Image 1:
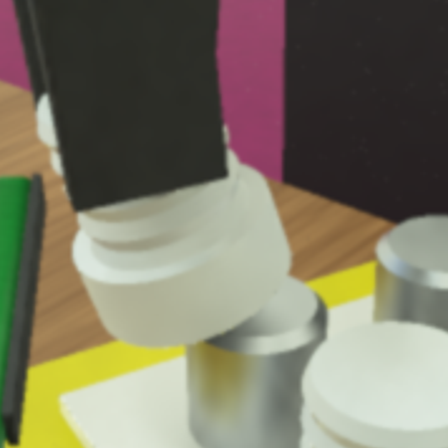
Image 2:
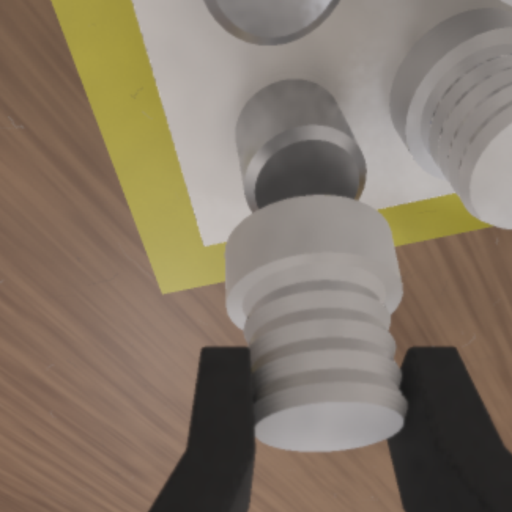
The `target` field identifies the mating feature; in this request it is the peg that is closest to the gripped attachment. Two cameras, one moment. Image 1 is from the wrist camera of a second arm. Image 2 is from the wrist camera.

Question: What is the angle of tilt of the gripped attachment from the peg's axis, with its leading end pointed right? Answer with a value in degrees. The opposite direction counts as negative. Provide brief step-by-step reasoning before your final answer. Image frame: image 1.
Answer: Leading end at (194, 282)
10 mm back along its center line: (175, 234)
If it were straight, that would be at (193, 230)
The difference has a component of 17.8 px left
At about 6.05 px/mm, that's 17.8 / 6.05 = 2.9 mm
Its back end leans asin(2.9 / 10) = 17° that way, so its leading end points right
Answer: 17

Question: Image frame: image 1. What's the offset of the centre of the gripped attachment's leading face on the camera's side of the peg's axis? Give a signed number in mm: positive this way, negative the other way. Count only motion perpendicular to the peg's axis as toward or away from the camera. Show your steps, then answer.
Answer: Image 1: leading end at (194, 282), peg at (255, 302)
Image 2: leading end at (306, 249), peg at (306, 188)
Let g be the gap along the axis, d the offset away from image 1's camera, and s the offset to the right in image 1
s ≈ -10.4 mm
In image 1 it looks 3.3 mm out along the axis: 0.84 g + 0.54 d + 0.02 s = 3.3
In image 2 it looks 11.8 mm out along the axis: 0.53 g - 0.51 d - 0.68 s = 11.8
Solving: g = 6.1 mm, d = -3.0 mm
Answer: 3.0

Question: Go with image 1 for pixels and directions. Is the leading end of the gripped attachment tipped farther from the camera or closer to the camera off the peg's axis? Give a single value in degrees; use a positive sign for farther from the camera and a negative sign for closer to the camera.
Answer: 3

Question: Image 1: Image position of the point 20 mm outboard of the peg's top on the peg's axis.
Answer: (255, 200)

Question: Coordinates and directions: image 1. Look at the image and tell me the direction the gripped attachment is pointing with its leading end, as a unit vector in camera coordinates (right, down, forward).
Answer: [0.33, 0.81, 0.49]

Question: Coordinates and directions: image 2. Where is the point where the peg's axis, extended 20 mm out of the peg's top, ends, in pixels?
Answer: (325, 246)

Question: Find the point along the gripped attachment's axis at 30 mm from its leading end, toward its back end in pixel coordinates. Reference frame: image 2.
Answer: (322, 382)

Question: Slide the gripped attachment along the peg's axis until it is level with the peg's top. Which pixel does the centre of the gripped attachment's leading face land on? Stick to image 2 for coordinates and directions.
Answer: (302, 232)

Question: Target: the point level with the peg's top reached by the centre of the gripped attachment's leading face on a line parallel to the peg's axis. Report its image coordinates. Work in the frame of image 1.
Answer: (195, 312)

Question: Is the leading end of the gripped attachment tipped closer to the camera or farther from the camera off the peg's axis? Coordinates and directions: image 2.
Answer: Closer
